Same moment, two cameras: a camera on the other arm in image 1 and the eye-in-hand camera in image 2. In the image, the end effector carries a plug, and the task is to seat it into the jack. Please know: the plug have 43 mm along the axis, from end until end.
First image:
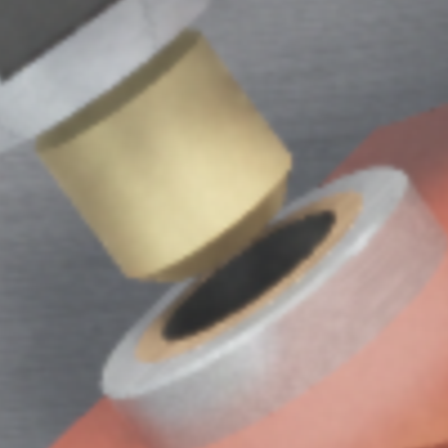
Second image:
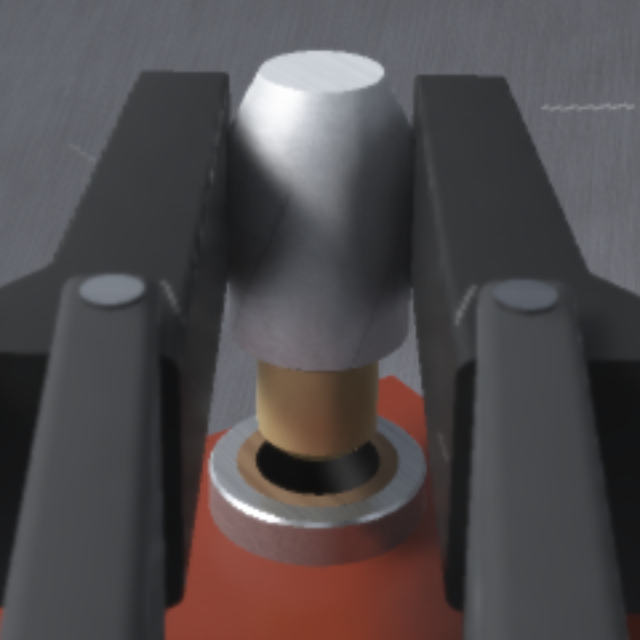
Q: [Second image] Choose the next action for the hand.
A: It's lined up and straight, so slide it straight in.
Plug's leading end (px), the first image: [225, 239]
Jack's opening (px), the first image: [249, 276]
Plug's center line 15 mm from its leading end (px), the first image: [90, 53]
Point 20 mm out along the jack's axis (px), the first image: [69, 28]
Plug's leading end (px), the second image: [317, 437]
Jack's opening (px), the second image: [317, 459]
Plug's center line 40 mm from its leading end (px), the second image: [321, 97]
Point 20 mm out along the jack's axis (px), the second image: [319, 298]
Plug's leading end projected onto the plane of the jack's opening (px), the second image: [317, 460]
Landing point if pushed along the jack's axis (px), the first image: [251, 275]
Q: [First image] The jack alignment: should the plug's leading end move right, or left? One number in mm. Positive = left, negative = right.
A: +0.2
